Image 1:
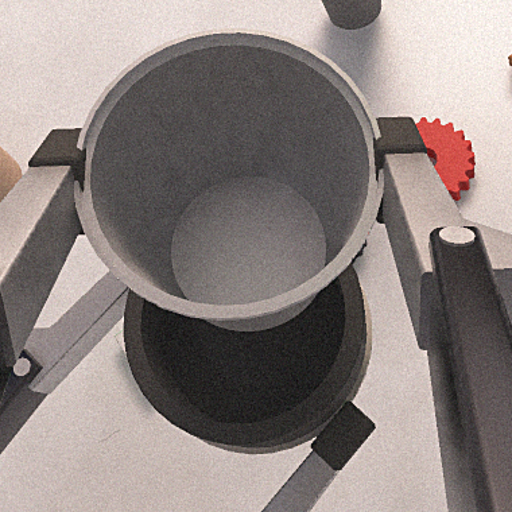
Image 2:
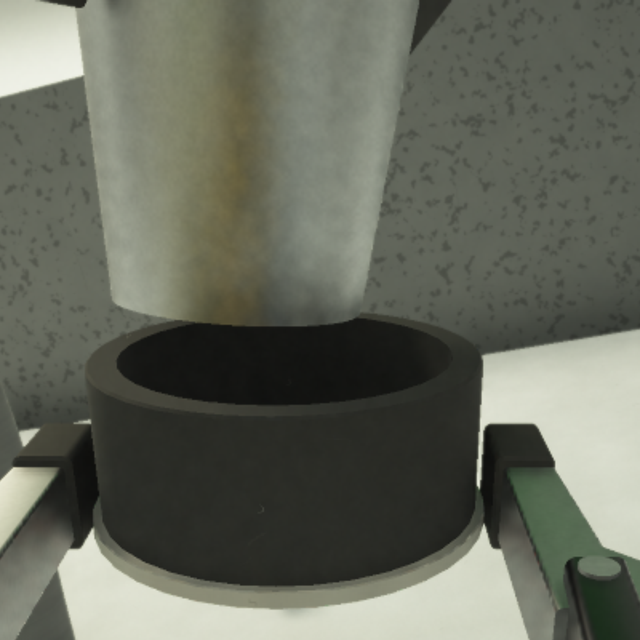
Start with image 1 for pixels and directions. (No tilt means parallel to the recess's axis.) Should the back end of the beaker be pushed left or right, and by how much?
Left, 6°

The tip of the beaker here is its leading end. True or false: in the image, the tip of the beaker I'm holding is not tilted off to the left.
False

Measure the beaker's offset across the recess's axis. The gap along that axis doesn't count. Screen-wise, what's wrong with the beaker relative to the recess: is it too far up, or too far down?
It's too far up on the screen.

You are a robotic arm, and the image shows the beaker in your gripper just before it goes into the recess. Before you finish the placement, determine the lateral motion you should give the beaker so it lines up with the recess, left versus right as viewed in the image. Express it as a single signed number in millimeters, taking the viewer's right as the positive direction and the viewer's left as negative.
-2.1 mm
